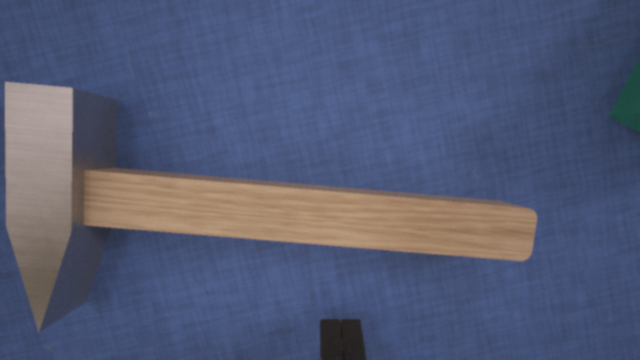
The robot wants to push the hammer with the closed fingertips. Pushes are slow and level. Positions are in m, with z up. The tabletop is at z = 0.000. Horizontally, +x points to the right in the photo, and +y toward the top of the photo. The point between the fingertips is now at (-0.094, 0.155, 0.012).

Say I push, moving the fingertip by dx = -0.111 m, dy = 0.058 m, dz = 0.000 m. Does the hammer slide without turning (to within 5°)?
Yes.

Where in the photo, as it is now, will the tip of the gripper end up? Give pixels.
(74, 199)

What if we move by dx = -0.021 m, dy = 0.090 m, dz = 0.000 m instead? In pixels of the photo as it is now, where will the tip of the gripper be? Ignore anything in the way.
(289, 122)

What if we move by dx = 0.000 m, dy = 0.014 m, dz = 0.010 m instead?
(342, 314)
